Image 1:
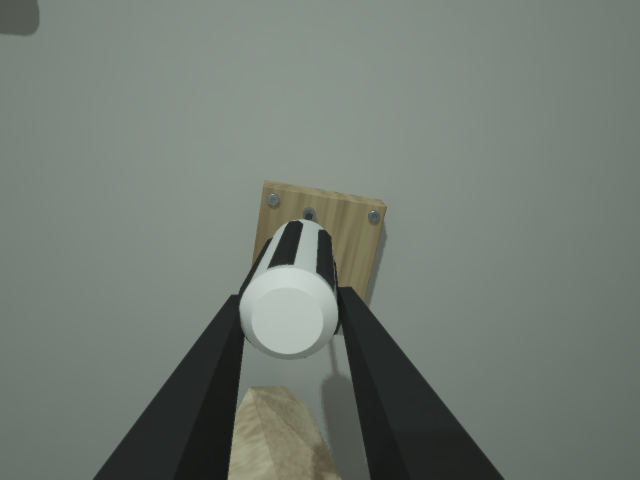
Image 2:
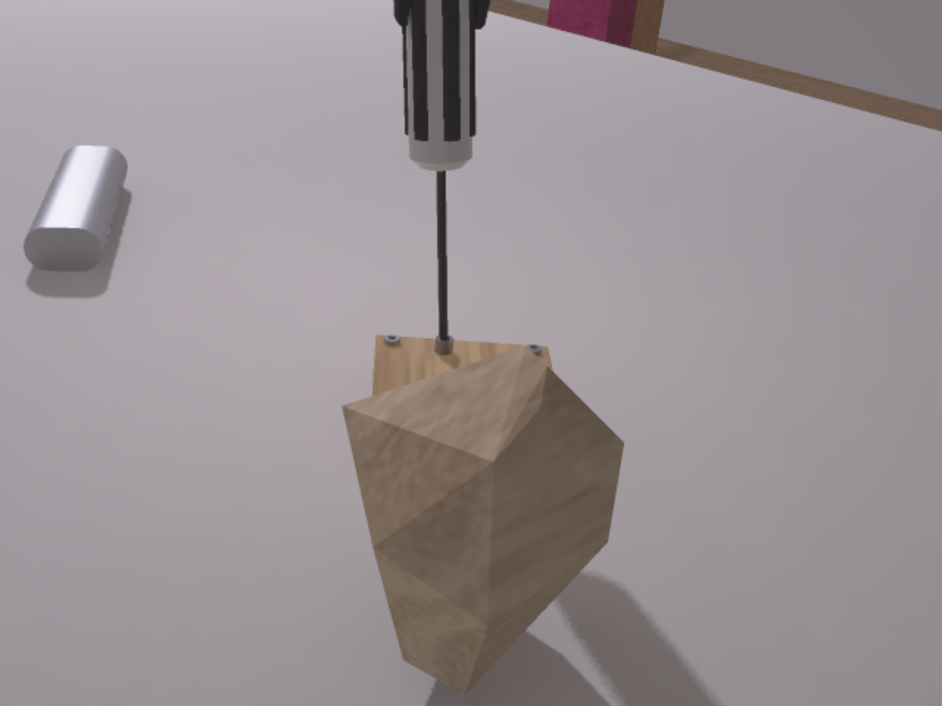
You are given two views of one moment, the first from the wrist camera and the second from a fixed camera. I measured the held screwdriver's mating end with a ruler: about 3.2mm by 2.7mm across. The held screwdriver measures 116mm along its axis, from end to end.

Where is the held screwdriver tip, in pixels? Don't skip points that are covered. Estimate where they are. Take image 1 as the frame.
[308, 216]

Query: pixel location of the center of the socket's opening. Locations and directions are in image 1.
[309, 216]

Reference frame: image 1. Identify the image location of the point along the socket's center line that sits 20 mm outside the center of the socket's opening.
[311, 229]

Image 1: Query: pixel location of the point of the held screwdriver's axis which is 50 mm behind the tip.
[303, 241]

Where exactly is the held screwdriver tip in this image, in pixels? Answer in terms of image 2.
[443, 337]

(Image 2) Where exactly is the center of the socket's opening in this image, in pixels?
[444, 338]

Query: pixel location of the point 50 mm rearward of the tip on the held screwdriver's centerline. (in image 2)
[441, 192]

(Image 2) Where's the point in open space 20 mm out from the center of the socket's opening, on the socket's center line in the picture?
[450, 284]

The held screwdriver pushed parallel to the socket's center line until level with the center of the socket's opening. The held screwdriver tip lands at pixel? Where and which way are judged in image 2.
[443, 338]

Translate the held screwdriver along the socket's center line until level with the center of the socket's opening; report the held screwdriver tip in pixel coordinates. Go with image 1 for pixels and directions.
[308, 215]

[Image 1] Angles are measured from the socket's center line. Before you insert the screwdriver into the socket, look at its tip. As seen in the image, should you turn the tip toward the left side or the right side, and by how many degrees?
The left side, 3.7 degrees

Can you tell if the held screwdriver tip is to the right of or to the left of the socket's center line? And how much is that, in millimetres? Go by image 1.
0 mm

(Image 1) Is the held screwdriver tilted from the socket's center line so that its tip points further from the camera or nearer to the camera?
further

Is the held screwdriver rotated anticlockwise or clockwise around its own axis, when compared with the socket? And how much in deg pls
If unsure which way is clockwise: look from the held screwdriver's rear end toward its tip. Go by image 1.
Unclear from this view: probably between 7.0 degrees anticlockwise and 43.0 degrees anticlockwise. I'd look again from closer, or from another side.
